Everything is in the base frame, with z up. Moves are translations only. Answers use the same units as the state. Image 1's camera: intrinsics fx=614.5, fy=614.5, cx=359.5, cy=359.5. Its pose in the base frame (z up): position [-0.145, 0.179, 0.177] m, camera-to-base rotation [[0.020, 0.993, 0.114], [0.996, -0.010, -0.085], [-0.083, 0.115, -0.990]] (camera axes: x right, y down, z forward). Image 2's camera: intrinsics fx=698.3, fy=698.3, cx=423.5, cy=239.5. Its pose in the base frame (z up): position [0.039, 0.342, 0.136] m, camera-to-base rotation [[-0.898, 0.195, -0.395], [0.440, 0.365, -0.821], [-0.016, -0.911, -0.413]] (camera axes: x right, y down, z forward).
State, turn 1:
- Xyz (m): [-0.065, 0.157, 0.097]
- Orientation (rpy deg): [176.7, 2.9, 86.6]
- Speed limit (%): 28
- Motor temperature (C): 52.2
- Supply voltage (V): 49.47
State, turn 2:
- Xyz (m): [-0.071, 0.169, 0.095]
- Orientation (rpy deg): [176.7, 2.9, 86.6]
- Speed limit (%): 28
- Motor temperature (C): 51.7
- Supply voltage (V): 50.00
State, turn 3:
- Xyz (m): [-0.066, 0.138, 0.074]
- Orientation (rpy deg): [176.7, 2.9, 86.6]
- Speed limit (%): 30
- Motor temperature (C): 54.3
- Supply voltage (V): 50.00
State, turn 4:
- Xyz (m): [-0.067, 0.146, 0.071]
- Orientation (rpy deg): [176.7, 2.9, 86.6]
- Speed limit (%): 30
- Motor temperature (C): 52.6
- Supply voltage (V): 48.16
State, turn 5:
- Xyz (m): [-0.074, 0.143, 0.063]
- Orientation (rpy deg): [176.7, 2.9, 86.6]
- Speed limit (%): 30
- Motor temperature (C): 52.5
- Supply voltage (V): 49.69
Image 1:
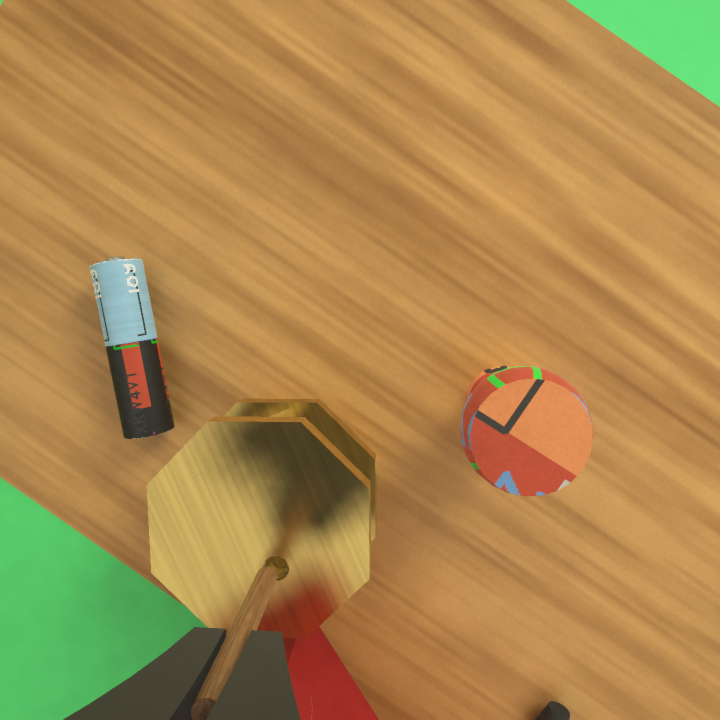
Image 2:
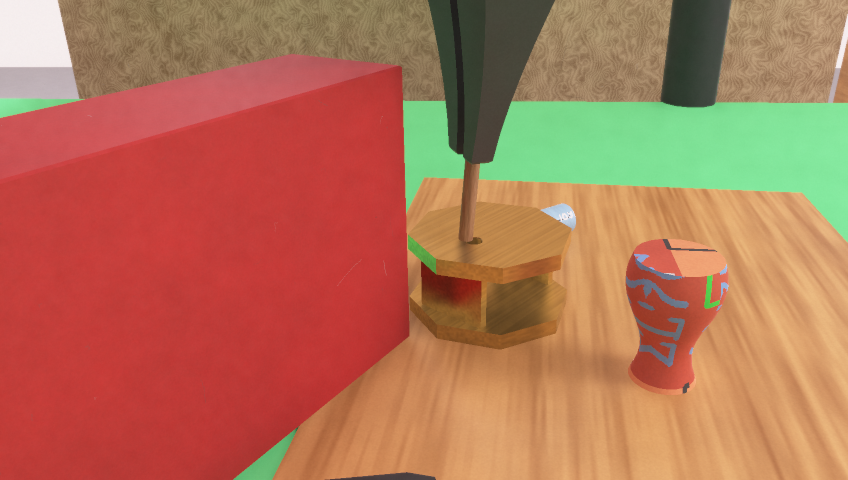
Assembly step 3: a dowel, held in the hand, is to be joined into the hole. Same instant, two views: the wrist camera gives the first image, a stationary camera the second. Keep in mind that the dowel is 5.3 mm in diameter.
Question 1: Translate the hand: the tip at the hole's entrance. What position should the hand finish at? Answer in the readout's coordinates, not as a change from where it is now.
[-0.076, 0.145, 0.063]
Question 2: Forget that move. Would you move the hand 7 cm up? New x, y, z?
[-0.074, 0.143, 0.133]
